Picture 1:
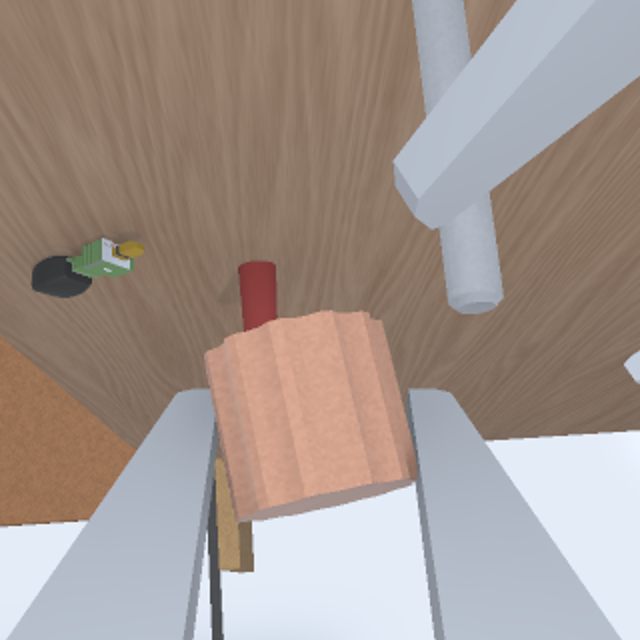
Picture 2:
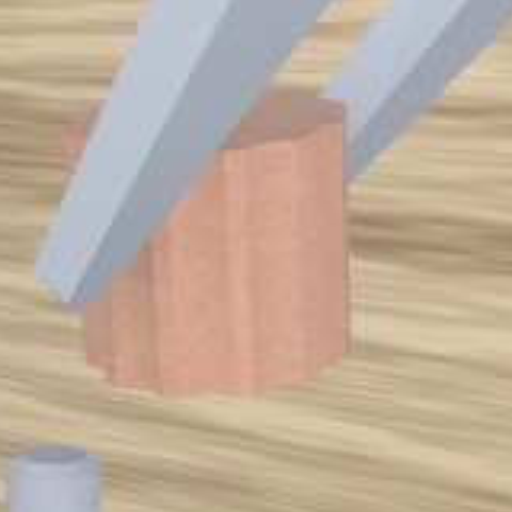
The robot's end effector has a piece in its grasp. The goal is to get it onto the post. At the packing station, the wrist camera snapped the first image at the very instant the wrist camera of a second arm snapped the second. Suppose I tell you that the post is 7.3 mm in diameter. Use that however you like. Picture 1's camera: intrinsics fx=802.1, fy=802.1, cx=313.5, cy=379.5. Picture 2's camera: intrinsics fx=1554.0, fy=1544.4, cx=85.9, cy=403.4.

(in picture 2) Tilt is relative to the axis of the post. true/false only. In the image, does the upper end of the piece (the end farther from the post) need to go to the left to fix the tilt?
false
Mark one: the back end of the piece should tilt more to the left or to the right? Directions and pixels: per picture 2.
right
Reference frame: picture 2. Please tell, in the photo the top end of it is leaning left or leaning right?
left
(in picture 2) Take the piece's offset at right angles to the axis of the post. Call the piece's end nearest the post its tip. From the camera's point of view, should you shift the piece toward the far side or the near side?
The near side
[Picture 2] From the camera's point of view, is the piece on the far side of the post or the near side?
The far side
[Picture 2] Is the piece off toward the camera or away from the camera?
away from the camera
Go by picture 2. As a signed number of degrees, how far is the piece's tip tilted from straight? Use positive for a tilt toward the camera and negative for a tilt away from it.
-6.9°
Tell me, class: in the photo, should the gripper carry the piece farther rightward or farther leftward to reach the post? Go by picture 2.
It should carry it farther leftward.
